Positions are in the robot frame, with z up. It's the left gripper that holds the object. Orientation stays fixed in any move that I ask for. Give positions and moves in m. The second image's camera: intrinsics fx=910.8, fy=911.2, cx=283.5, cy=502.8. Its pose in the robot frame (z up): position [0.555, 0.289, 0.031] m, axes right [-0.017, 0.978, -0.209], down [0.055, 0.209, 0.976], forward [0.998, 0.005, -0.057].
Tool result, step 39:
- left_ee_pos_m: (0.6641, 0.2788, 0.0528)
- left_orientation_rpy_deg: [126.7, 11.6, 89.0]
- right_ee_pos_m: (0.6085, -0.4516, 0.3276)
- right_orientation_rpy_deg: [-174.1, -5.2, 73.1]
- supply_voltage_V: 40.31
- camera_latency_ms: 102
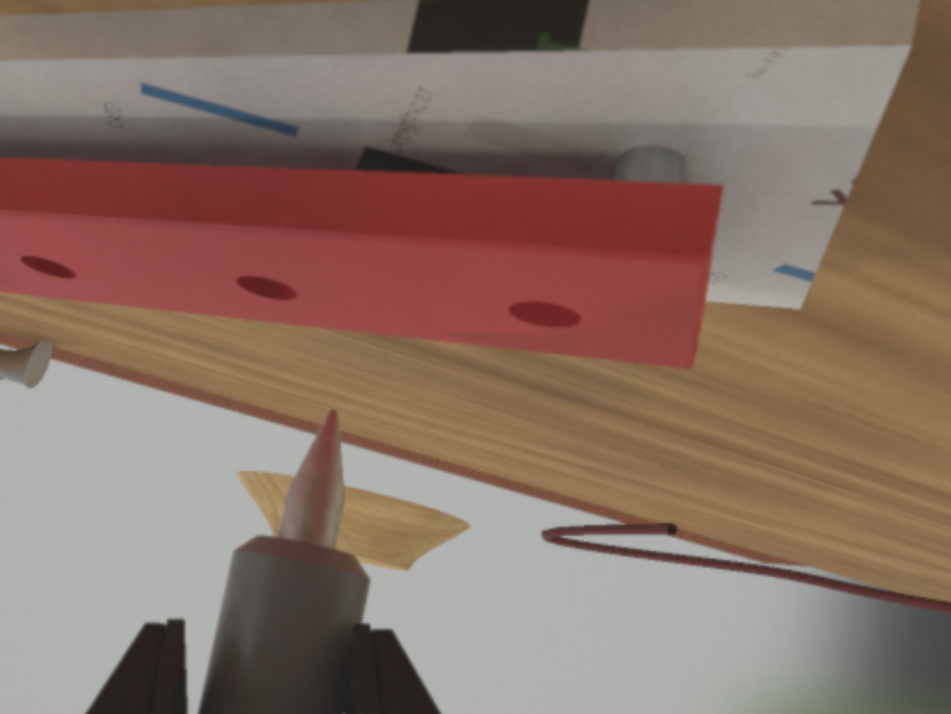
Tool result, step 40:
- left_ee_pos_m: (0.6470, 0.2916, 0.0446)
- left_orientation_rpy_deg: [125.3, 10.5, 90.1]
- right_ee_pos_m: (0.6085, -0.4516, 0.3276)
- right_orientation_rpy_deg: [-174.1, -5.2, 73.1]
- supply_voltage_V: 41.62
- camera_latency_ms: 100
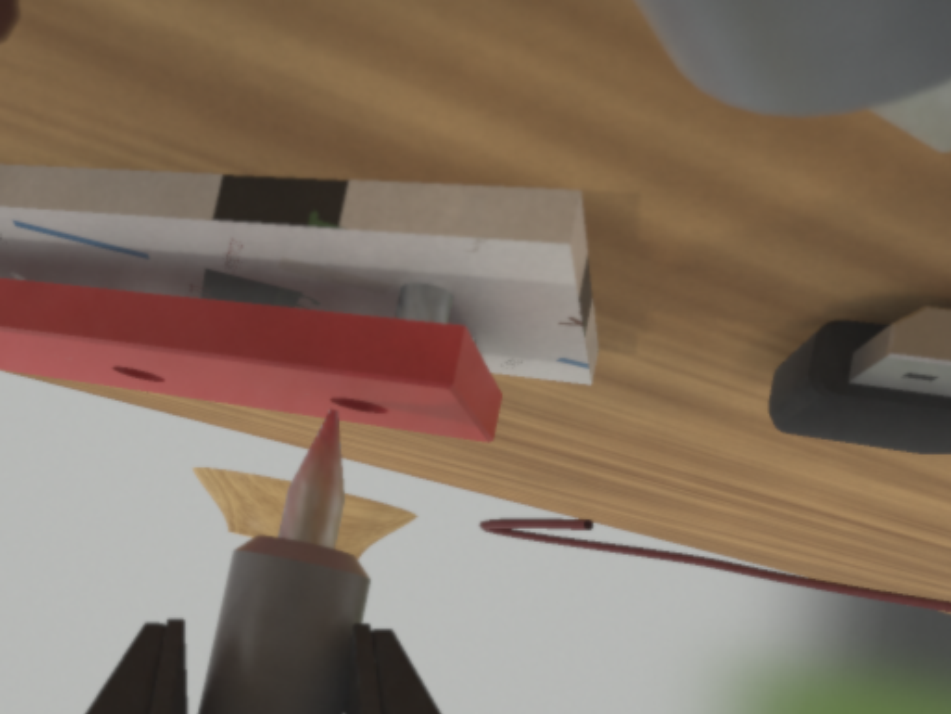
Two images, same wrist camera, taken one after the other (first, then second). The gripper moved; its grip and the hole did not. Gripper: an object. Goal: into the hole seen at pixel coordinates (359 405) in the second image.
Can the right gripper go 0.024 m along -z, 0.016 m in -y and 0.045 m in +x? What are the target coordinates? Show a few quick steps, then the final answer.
Now at (0.6085, -0.4516, 0.3276)
Move by (0.0450, -0.0160, -0.0240)
x: 0.6085 + 0.0450 = 0.6535
y: -0.4516 - 0.0160 = -0.4676
z: 0.3276 - 0.0240 = 0.3036
So: (0.6535, -0.4676, 0.3036)
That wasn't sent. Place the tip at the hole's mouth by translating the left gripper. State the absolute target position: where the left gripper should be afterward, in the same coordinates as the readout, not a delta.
(0.6483, 0.2941, 0.0433)
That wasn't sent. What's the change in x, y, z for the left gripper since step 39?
(-0.0171, 0.0128, -0.0082)
